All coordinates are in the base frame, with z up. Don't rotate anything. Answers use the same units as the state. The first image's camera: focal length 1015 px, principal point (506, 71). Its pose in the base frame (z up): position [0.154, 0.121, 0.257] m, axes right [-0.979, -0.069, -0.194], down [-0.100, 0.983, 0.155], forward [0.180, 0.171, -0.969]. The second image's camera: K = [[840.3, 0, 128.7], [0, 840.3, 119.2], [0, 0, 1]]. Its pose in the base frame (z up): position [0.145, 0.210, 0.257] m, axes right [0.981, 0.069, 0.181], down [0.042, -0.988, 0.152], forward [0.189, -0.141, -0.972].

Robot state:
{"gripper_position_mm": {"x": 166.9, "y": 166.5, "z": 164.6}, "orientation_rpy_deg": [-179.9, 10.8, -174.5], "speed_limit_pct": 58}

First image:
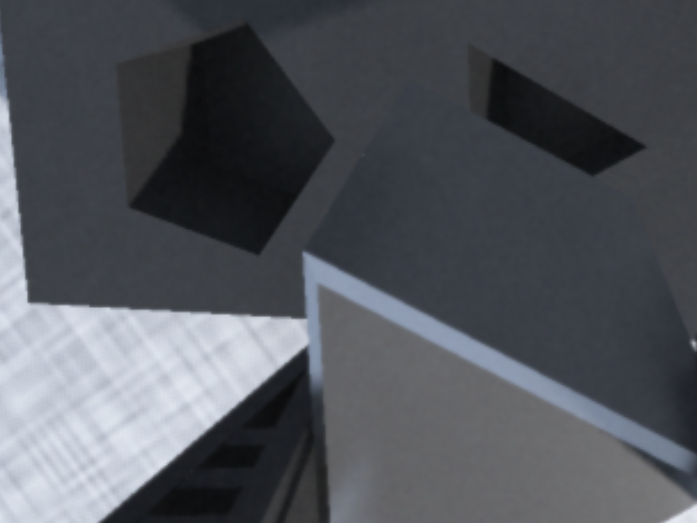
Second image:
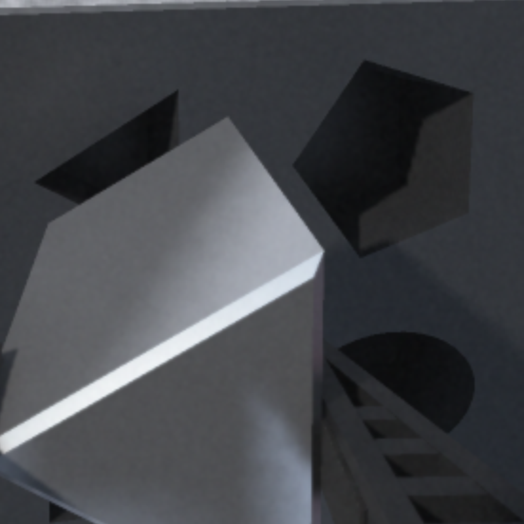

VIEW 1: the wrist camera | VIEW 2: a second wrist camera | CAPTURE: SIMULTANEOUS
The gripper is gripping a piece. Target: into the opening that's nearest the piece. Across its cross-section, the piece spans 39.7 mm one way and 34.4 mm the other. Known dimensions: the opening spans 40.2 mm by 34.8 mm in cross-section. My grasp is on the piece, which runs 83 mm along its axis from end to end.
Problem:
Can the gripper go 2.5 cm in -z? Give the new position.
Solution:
{"x": 166.9, "y": 166.5, "z": 139.6}

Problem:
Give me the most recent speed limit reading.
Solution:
58%

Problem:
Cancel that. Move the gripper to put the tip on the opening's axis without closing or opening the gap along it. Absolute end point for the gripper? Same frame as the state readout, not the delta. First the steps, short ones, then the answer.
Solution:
Now at {"x": 166.9, "y": 166.5, "z": 164.6}
Move by {"x": 0.1, "y": 0.0, "z": 0.0}
x: 166.9 + 0.1 = 167.0
y: 166.5 + 0.0 = 166.5
z: 164.6 + 0.0 = 164.6
So: {"x": 167.0, "y": 166.5, "z": 164.6}
